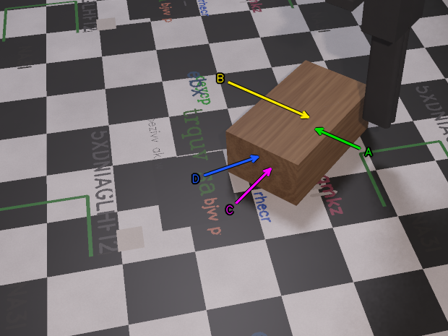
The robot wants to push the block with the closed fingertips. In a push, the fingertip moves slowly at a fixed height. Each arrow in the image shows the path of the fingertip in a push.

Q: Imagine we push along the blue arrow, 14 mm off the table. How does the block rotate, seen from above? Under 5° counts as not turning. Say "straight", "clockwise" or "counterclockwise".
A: straight
